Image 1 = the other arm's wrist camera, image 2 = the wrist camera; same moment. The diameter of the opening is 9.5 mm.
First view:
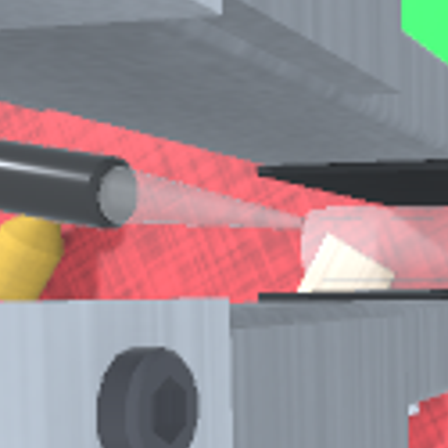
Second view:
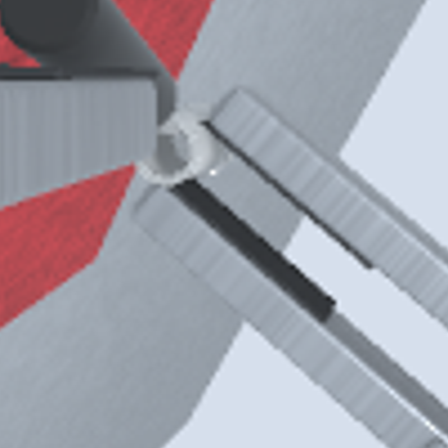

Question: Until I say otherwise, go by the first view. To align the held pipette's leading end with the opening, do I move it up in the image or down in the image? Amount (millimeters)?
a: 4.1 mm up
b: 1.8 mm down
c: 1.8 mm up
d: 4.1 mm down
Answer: d
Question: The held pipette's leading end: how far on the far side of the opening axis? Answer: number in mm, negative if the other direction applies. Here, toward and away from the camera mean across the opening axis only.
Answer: 1.0
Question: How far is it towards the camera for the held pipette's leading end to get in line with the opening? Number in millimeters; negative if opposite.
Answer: 1.0
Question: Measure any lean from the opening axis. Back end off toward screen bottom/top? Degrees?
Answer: Toward screen top, 9°
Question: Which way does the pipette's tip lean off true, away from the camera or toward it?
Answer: Toward
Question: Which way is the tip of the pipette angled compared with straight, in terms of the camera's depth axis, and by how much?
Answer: Toward the camera, 7°
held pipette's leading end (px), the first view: (304, 223)
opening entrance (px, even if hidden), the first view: (317, 251)
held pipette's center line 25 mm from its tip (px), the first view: (163, 201)
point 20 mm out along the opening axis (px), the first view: (193, 253)
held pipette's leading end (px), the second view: (174, 131)
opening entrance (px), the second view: (165, 150)
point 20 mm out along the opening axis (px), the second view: (142, 158)
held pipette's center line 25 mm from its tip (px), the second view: (150, 106)
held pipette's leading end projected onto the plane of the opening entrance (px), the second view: (176, 130)
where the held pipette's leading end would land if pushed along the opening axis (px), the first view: (319, 223)
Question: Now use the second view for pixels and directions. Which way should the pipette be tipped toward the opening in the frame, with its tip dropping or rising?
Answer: rising
